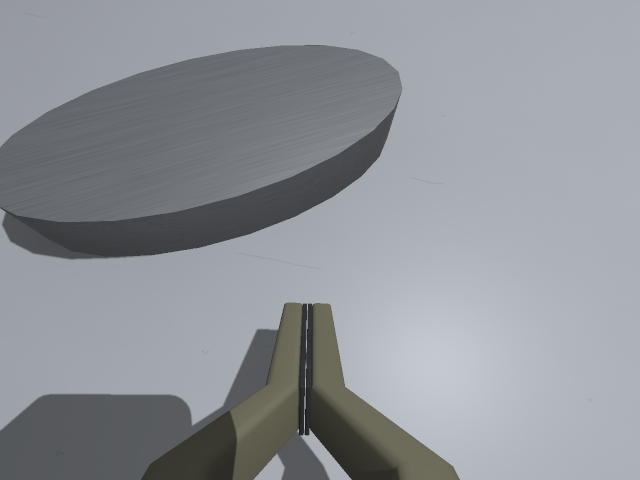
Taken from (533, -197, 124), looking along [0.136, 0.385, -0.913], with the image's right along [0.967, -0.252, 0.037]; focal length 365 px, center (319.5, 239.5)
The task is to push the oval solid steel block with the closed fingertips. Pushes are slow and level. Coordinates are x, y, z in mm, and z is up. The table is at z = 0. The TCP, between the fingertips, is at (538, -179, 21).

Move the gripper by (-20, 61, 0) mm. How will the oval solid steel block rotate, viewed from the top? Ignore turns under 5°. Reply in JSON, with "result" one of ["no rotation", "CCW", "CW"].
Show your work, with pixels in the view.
The push goes from (306, 325) to (205, 162).
In the view, it goes mostly up.
The center of mass is at (219, 147). Projected to the push's height, it's at (215, 133).
The push's line passes left of the center of mass.
Pushing up, left of the center of mass, turns it clockwise.
Answer: {"result": "CW"}
